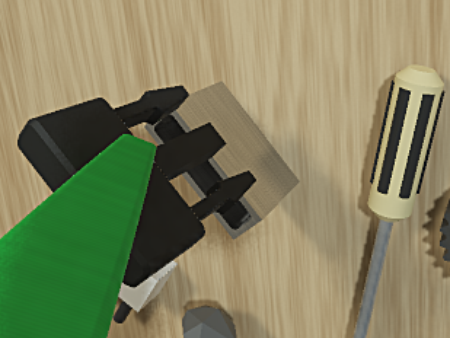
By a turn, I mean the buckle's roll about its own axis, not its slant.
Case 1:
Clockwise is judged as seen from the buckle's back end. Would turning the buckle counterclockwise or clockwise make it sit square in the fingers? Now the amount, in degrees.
18° counterclockwise
